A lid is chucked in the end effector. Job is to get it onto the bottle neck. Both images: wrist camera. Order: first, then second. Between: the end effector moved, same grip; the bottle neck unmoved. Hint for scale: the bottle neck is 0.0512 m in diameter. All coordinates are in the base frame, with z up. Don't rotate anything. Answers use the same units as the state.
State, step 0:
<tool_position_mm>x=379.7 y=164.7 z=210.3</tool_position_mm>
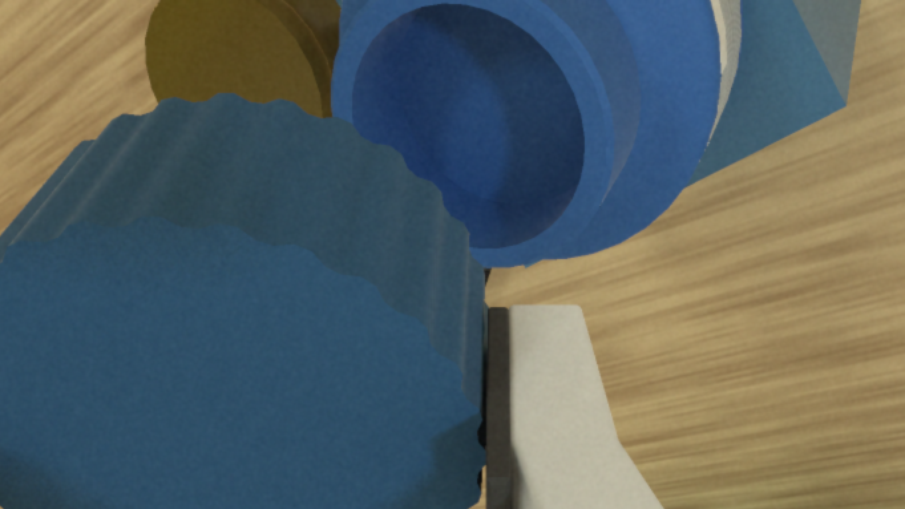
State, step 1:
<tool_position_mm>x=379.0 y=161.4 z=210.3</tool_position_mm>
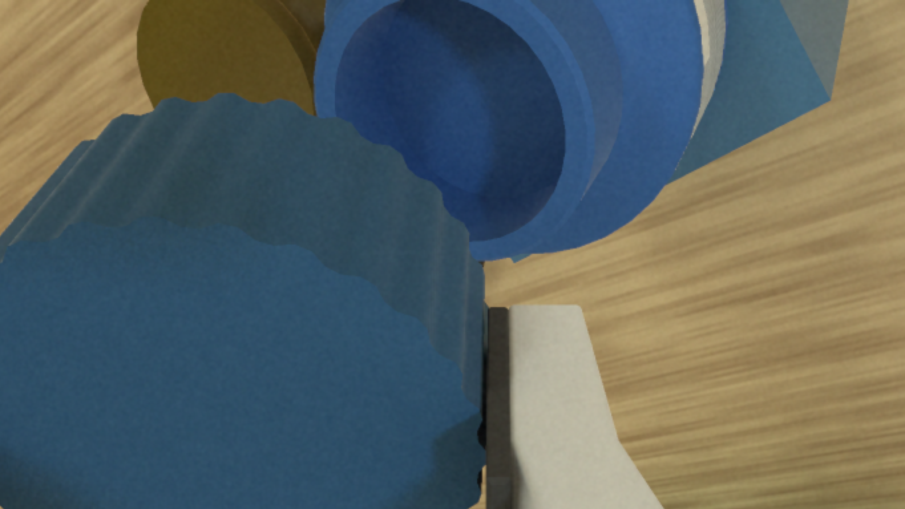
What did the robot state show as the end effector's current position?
x=379.0 y=161.4 z=210.3

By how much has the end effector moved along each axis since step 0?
x=-0.7 y=-3.3 z=0.0
